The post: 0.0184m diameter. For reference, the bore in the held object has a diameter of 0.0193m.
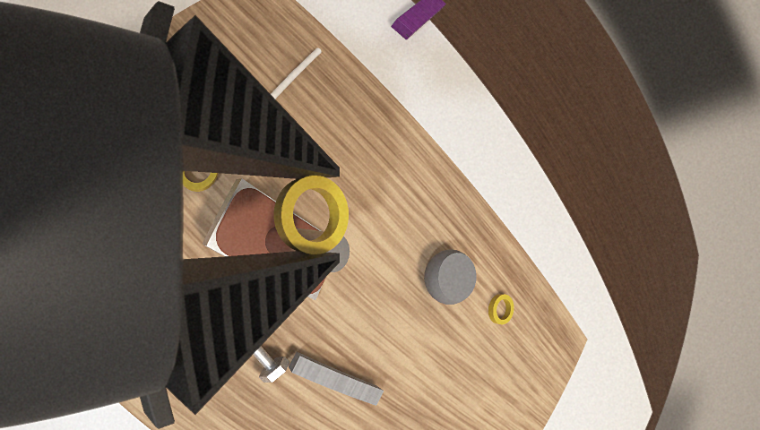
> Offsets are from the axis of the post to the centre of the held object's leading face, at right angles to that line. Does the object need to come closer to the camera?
No.

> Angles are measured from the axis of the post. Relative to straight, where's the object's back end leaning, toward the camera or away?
It's leaning toward the camera.

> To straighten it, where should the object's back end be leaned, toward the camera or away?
It should be leaned away from the camera.

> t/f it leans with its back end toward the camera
true

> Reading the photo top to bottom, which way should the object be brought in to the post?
Toward the bottom
